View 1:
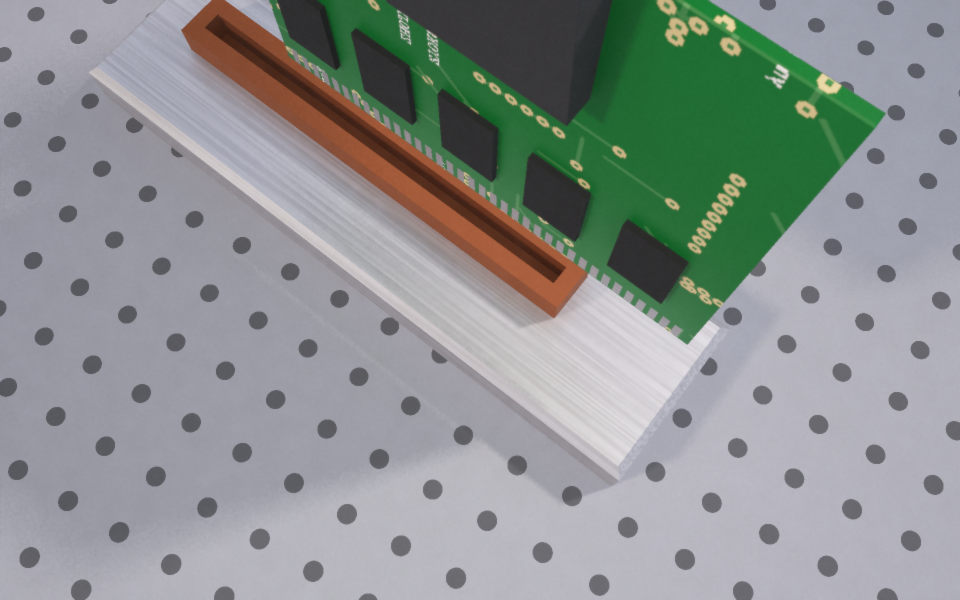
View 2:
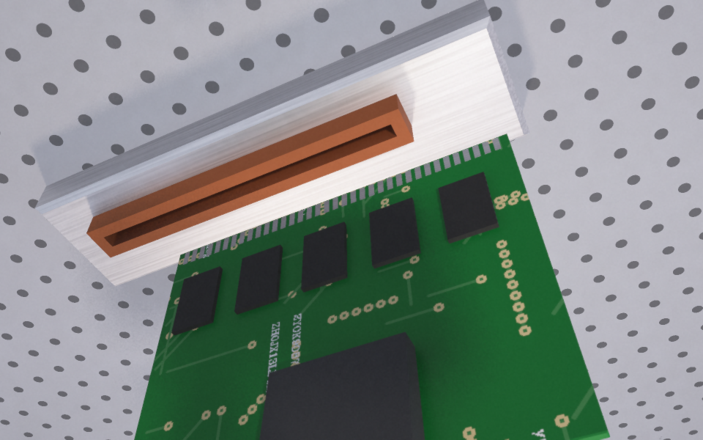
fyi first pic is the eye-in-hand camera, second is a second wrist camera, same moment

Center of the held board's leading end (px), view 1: [481, 190]
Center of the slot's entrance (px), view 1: [377, 142]
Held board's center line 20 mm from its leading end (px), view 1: [481, 124]
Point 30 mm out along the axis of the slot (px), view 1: [354, 40]
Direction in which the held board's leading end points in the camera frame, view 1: [0.00, 0.30, 0.95]
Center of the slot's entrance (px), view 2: [241, 189]
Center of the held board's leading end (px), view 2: [333, 200]
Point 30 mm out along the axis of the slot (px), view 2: [225, 284]
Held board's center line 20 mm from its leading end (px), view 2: [333, 269]
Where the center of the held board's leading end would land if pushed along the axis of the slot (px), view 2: [333, 158]
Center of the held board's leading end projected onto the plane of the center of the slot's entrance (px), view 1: [481, 227]
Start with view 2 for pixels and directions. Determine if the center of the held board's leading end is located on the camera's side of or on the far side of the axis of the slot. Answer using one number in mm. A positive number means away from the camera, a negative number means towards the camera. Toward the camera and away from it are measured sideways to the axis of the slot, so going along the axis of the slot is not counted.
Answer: -11.4
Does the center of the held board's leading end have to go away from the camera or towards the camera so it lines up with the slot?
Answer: Away
